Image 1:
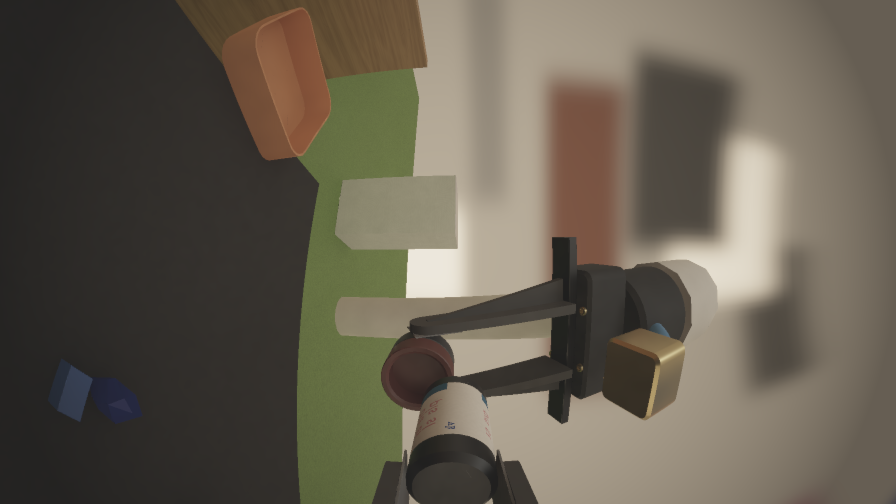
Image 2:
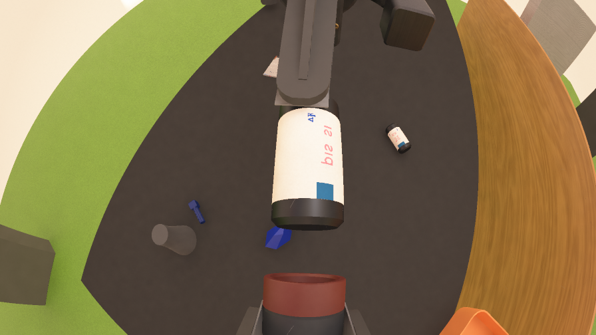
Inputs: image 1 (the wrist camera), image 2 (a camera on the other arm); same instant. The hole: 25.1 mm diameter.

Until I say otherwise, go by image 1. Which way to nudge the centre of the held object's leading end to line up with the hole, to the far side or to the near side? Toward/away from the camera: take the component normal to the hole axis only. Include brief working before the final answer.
Image 1: leading end at [454, 401], hole at [416, 380]
Image 2: leading end at [307, 227], hole at [304, 277]
Let g be the gap along the axis, d the offset away from image 1's camera, and s the offset to the right in image 1
s ≈ 16.3 mm
In image 1 it looks 4.3 mm out along the axis: 0.45 g + 0.89 d - 0.11 s = 4.3
In image 2 it looks 16.2 mm out along the axis: 0.99 g + 0.02 d - 0.13 s = 16.2
Solving: g = 18.6 mm, d = -2.5 mm
Final answer: far side
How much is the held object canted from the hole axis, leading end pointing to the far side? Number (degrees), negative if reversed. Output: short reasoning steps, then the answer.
If it were straight, the held object would be seen about 30° from end-on
It's seen about 30° from end-on
Its rear end leans 30 - 30 = 0°
Final answer: 0
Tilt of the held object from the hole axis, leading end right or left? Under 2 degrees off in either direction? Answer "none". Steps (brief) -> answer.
Leading end at [454, 401]
30 mm back along its center line: [452, 449]
If it were straight, that would be at [453, 449]
The difference has a component of 0.8 px left
At about 3.37 px/mm, that's 0.8 / 3.37 = 0.2 mm
Its rear end leans asin(0.2 / 30) = 0° that way
Final answer: none
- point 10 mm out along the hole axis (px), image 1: [413, 391]
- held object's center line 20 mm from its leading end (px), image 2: [308, 170]
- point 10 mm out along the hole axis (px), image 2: [305, 252]
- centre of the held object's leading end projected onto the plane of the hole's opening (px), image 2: [305, 283]
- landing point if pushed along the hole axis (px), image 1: [455, 380]
